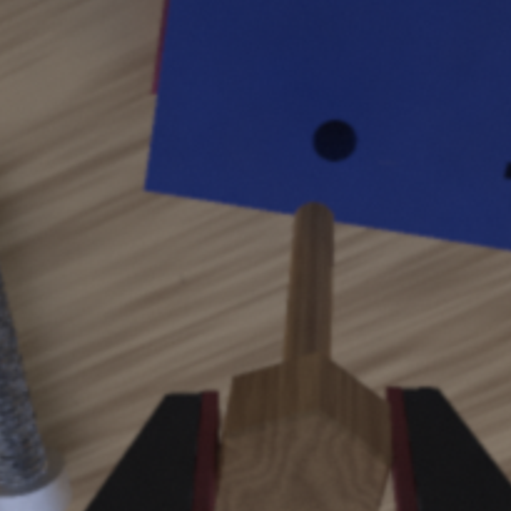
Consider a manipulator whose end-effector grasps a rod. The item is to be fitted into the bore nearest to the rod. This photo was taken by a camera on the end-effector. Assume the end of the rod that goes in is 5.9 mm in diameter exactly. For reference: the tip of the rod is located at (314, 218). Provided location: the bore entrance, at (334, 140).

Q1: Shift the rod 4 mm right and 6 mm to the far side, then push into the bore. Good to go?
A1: No. That move goes the wrong way. Tilt the rod's back end 2° right, pivoting on its leading end. Move the rod 4 mm right and 6 mm to the near side. Then slide it straight in.
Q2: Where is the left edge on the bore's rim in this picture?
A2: (312, 142)
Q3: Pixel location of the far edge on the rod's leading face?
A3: (315, 232)
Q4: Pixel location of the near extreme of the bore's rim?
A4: (333, 119)
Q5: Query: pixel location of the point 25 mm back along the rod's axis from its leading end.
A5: (309, 302)
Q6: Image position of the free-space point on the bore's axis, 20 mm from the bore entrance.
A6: (339, 196)
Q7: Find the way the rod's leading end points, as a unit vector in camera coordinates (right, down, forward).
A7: [0.02, -0.53, 0.85]
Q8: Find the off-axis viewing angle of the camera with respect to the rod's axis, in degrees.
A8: 26
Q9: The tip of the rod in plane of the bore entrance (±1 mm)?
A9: No
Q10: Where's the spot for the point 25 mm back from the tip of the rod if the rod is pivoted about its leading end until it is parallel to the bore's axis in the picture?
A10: (317, 302)
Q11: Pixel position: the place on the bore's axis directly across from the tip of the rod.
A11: (338, 178)
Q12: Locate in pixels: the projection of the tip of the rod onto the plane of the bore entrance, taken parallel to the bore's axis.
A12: (312, 178)
